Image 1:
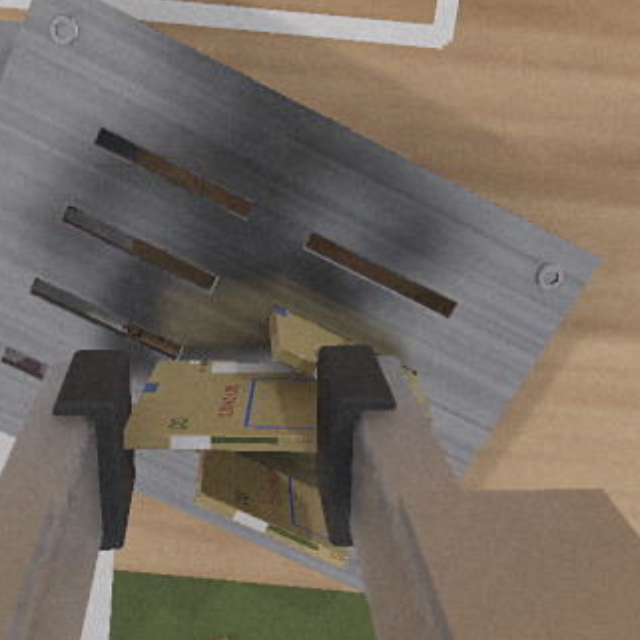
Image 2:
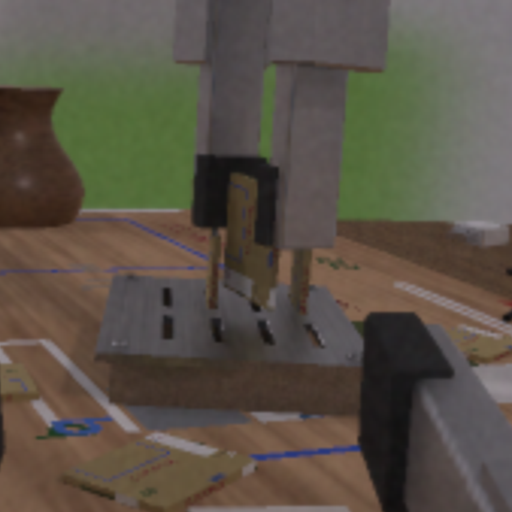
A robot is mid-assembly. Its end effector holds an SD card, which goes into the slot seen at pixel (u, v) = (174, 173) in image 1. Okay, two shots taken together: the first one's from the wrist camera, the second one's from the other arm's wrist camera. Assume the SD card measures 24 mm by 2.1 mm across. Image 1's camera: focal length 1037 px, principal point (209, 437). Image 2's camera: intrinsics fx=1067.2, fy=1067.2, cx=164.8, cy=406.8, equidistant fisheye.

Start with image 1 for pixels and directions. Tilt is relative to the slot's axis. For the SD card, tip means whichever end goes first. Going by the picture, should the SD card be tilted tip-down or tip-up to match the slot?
tip-up
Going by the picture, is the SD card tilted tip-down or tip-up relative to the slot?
tip-down
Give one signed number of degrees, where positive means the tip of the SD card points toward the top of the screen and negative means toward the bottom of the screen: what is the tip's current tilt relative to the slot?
-2
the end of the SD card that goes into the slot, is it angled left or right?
right
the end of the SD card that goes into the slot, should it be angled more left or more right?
left
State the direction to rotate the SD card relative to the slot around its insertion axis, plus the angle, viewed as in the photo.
clockwise, 27°
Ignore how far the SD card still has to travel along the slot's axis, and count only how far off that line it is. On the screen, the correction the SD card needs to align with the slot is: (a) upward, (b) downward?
(a) upward
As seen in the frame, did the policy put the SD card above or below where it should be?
Below
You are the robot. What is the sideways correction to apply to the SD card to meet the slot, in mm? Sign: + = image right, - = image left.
-9 mm
